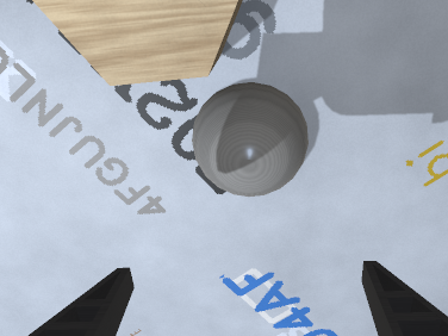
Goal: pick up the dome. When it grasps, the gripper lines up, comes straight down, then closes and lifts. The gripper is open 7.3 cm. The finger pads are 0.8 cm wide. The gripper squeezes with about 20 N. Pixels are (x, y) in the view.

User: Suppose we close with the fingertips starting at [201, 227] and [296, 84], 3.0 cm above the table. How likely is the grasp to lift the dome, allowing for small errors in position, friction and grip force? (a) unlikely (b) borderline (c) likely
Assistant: a
